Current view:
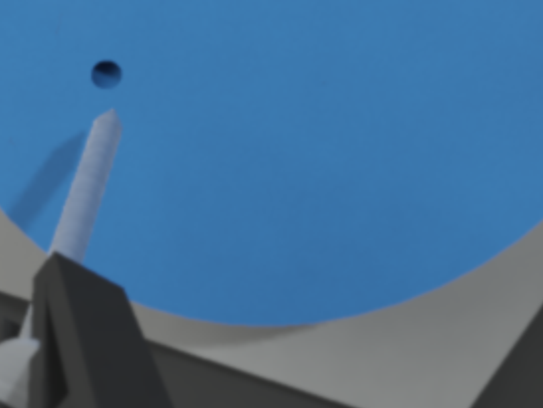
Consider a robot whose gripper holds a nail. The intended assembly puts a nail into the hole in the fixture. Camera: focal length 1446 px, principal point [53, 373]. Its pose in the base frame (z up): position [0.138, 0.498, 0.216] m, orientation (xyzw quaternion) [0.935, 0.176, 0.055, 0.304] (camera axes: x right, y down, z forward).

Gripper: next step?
Tilt the nail's rear end 8.7° to the right and 3.7° away from the viewer, pivoting on its leading end. Shift the nail 0.6 mm to the left. Then guide it straight in.

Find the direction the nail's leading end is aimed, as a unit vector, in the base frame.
[0.16, 0.01, -0.99]

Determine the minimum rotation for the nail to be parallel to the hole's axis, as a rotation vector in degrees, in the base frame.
[0, 9, 0]
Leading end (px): [113, 110]
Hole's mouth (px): [106, 74]
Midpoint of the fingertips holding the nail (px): [53, 316]
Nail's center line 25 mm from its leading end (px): [85, 196]
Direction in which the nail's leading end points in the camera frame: [0.16, -0.54, 0.83]

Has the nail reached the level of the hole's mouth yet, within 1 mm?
No
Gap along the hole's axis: 10.8 mm
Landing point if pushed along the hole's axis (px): [111, 74]
